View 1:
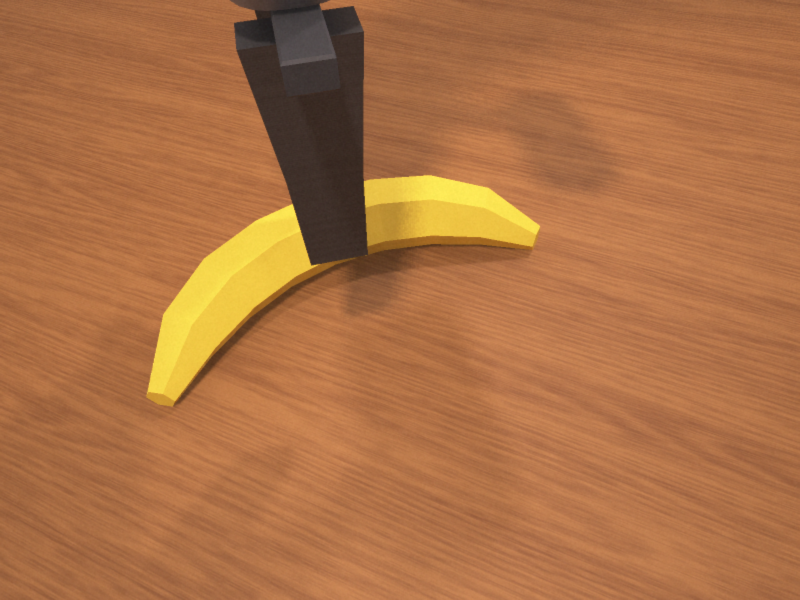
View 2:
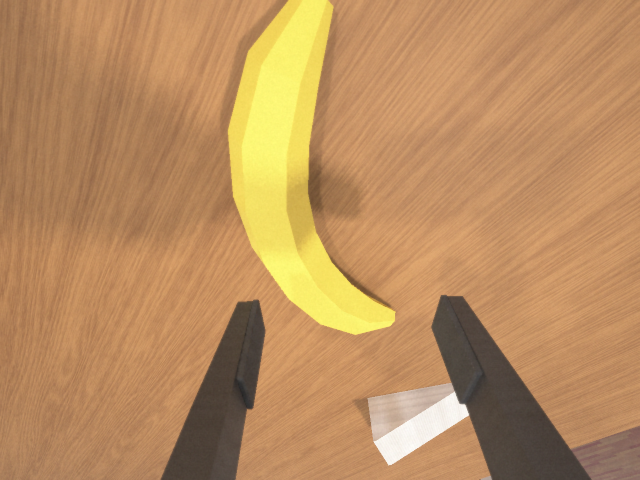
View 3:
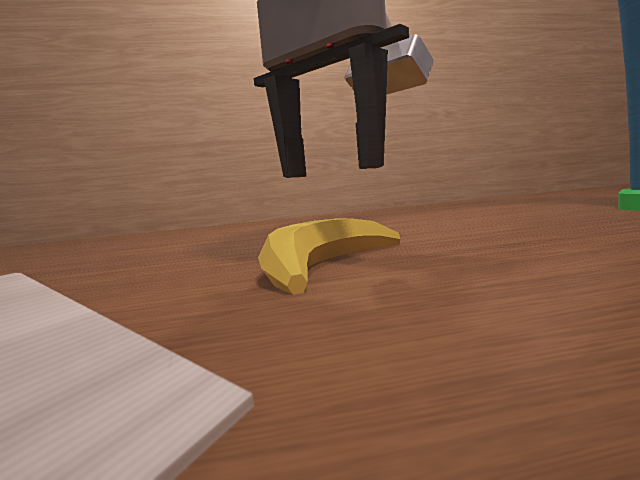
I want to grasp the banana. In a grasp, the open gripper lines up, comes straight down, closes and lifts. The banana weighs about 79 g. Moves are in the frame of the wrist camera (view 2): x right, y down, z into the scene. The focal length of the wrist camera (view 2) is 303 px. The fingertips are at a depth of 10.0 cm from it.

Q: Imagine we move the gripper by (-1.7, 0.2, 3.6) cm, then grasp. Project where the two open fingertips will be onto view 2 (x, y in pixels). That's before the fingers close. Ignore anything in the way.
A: (240, 300) and (367, 297)

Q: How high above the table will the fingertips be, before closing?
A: 3.1 cm

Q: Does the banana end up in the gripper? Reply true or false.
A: false
